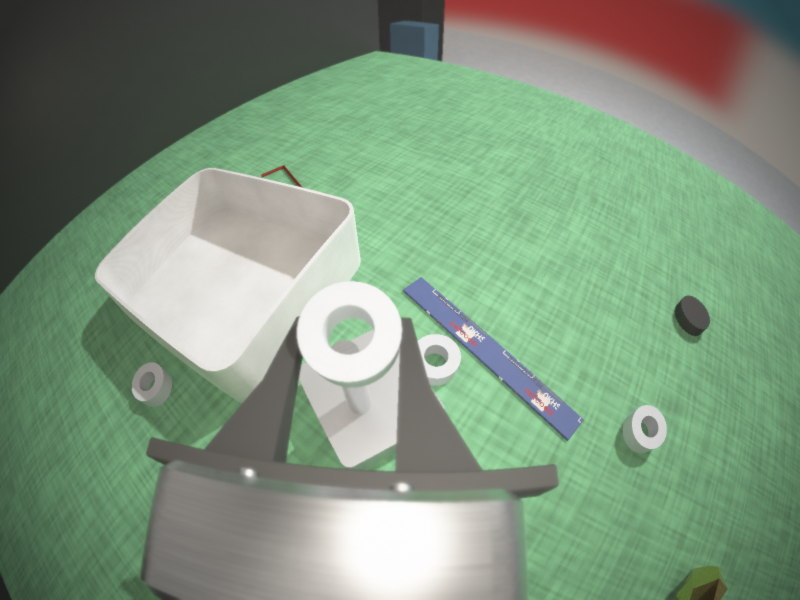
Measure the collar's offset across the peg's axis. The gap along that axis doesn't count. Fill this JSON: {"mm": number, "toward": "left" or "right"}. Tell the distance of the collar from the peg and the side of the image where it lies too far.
{"mm": 4, "toward": "right"}

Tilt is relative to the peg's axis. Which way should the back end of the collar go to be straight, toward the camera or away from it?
Away from the camera, by 13°.

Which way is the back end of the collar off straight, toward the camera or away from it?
Toward the camera, by 13°.

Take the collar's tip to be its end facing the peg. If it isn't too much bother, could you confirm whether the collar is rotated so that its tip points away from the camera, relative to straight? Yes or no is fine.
Yes

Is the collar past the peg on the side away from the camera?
No

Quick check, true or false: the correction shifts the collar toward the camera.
False
